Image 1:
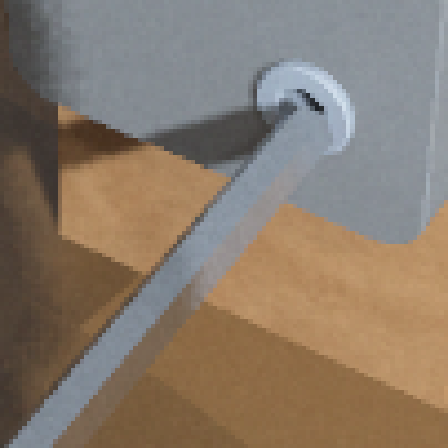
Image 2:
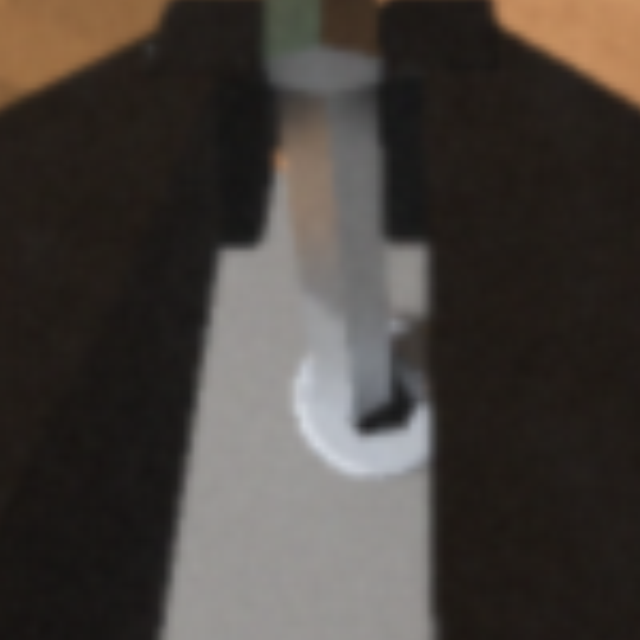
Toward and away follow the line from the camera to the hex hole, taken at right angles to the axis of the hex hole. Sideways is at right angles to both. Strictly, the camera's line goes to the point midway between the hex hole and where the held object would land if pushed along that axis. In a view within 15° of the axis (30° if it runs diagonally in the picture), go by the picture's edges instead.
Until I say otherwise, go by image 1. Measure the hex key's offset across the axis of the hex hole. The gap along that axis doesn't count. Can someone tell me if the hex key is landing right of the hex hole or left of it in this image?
It's landing right of it.
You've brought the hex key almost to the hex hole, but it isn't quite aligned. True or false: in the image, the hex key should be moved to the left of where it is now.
True
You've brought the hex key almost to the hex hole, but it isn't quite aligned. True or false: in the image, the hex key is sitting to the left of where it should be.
False
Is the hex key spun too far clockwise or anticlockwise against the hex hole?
anticlockwise
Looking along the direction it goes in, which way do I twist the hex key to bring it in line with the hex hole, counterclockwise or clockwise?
Twist it 21° clockwise.
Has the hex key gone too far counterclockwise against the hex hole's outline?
Yes
